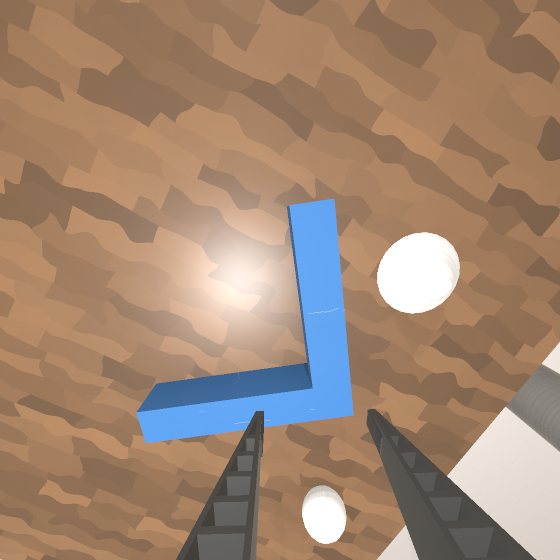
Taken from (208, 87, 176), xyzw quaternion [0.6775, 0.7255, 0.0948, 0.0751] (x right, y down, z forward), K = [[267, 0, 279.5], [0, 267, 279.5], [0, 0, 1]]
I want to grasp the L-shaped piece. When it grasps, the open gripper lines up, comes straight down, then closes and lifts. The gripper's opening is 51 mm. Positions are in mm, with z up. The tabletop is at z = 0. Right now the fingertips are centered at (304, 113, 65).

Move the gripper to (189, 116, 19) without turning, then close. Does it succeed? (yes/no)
no
